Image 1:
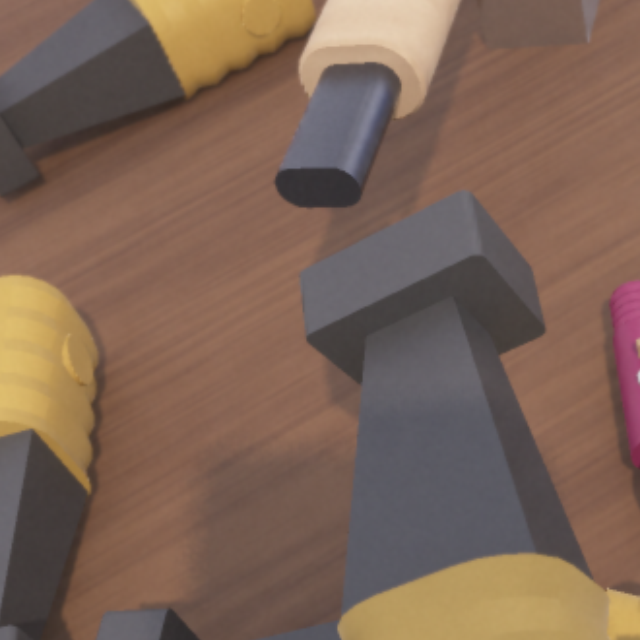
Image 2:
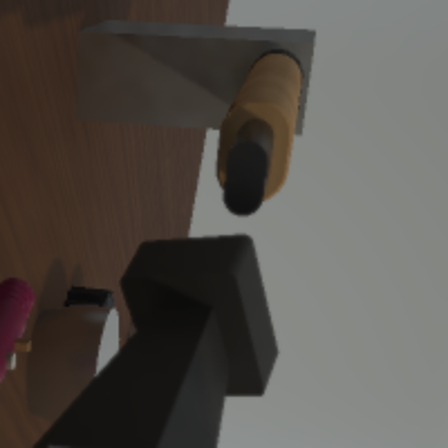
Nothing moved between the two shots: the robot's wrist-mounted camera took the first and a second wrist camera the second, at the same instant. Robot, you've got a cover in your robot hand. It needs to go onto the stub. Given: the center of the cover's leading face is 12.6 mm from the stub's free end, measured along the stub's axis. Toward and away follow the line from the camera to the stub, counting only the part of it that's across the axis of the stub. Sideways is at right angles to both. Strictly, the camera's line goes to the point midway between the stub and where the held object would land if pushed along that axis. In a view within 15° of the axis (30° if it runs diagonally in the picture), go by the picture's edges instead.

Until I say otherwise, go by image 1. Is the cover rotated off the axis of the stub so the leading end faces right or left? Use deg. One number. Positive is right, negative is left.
-21

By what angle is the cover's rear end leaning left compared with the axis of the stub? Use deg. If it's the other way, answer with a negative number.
-21

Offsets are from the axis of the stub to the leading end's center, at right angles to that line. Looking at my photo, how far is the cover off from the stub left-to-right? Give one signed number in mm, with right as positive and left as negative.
+15 mm

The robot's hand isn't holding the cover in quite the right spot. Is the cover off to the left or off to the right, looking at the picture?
It's off to the right.

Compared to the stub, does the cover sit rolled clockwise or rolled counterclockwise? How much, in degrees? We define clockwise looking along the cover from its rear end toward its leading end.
15° counterclockwise

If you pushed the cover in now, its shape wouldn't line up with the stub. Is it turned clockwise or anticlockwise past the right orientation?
It's turned anticlockwise past it.

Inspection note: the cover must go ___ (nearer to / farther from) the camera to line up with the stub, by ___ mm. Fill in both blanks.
Farther from, 7 mm

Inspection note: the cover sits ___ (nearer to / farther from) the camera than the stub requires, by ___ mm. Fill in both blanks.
Nearer to, 7 mm
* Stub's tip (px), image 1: [317, 188]
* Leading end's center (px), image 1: [418, 271]
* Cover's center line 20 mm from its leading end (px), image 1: [440, 405]
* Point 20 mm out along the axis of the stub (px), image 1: [272, 299]
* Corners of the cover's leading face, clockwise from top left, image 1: [294, 272], [466, 184], [535, 271], [376, 345]
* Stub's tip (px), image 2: [245, 179]
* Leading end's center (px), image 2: [210, 299]
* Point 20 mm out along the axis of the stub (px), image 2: [235, 210]
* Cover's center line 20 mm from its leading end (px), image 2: [173, 382]
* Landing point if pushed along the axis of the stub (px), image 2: [218, 275]
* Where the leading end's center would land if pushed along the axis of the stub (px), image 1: [441, 201]

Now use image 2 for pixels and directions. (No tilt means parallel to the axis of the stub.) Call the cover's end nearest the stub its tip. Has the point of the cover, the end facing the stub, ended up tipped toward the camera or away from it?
Toward the camera

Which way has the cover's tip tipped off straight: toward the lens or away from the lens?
Toward the lens, by 21°.
